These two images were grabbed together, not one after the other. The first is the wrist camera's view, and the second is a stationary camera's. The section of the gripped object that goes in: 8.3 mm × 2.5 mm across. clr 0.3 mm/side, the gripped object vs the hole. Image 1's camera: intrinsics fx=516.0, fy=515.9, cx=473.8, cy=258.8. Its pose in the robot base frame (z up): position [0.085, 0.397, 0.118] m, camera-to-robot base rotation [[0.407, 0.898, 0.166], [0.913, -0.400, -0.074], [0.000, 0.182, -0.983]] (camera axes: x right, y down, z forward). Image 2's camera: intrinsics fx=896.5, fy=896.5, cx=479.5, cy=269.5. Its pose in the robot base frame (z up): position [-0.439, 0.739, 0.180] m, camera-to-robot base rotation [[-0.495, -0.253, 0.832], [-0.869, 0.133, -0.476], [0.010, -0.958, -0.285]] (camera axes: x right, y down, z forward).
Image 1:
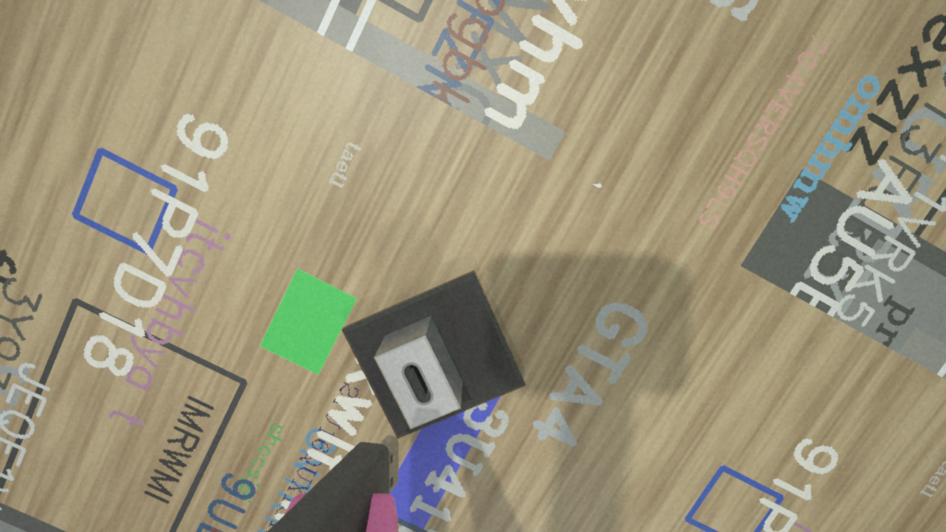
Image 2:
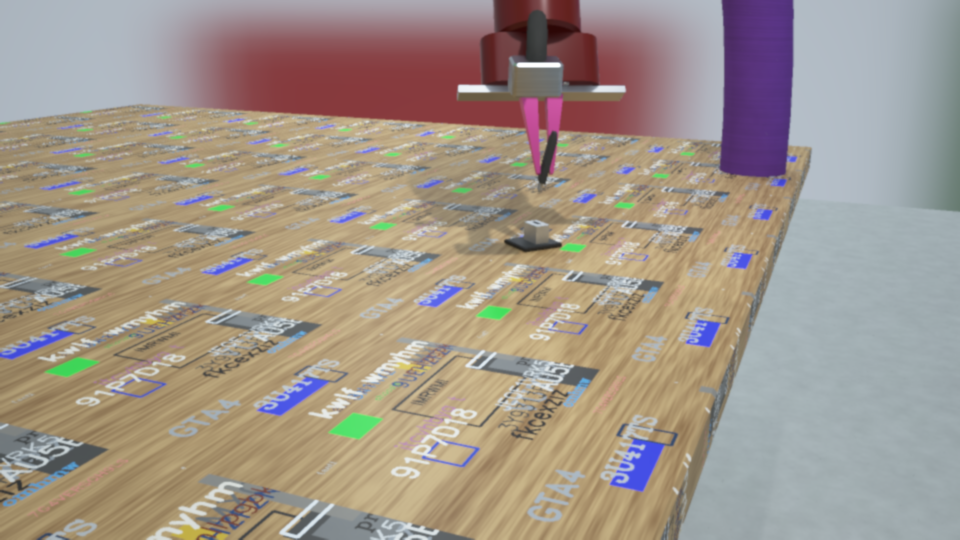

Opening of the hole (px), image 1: [417, 384]
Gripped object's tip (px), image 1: [391, 459]
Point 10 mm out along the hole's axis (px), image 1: [411, 406]
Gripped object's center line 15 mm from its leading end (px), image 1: [349, 511]
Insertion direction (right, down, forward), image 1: [0.00, -0.18, 0.98]
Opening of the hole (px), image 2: [536, 223]
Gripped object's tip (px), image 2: [539, 190]
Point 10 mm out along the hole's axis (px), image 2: [536, 210]
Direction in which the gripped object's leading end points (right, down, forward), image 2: [-0.23, 0.90, 0.36]
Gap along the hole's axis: 25 mm
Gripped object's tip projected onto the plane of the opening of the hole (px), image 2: [538, 222]
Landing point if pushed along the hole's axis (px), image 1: [410, 390]
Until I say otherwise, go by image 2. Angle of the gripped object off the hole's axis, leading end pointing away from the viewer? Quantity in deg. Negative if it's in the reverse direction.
4
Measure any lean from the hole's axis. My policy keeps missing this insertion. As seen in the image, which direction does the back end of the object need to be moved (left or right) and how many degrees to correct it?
Left, 13 degrees
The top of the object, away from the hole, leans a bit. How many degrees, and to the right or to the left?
13° to the right
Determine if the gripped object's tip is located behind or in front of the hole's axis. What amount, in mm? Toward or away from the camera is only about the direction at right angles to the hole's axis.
Behind, 2 mm
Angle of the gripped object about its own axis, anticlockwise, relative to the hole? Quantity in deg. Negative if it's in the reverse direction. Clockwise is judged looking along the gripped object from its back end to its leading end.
-24
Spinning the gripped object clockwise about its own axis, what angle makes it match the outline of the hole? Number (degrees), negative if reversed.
-24
